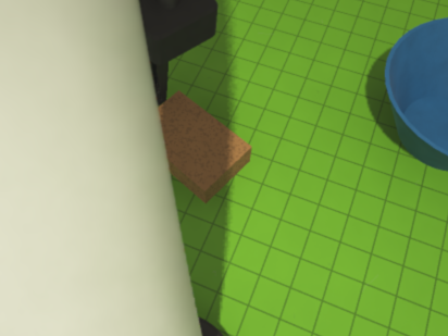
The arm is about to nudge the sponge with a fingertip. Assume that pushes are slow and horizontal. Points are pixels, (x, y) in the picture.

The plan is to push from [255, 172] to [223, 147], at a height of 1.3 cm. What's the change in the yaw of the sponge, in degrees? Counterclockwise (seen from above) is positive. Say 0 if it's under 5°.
9
